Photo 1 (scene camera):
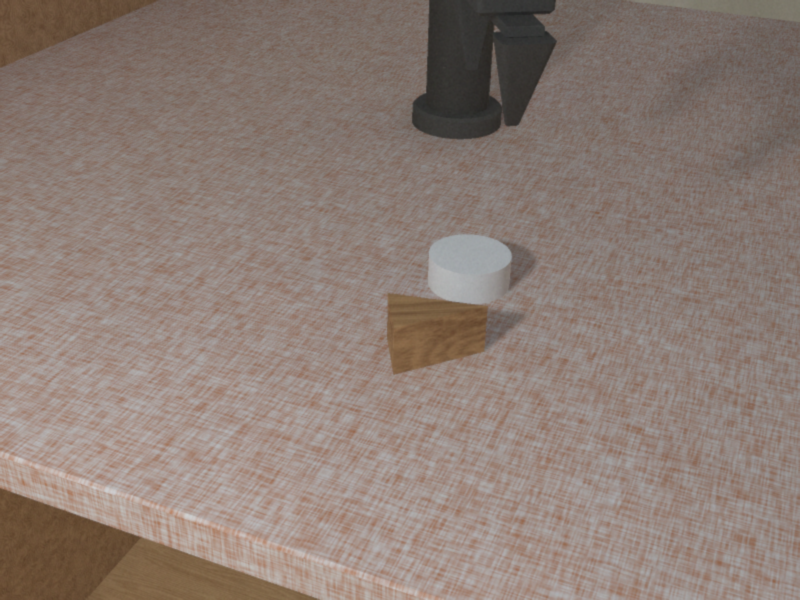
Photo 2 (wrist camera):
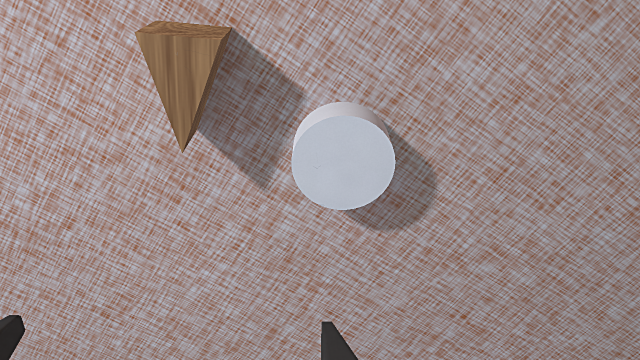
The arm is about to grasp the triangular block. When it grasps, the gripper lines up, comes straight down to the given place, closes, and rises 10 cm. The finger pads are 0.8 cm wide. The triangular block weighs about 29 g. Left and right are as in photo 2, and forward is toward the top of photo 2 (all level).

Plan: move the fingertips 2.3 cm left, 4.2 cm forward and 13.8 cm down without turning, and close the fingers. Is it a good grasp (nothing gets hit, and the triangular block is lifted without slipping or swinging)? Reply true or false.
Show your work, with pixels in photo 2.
Open fingertips: [99, 75] and [277, 79]
Their height above the table: 3.0 cm
Way in: clear.
The fingers overlap it by 0.6 cm from their tips.
They meet a corner or a slope.
That's too steep for friction to hold.
Answer: false

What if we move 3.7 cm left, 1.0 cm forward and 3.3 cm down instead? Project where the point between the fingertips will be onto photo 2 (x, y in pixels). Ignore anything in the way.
[90, 240]

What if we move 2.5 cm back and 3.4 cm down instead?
[203, 312]

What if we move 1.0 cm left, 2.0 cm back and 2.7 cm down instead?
[172, 316]
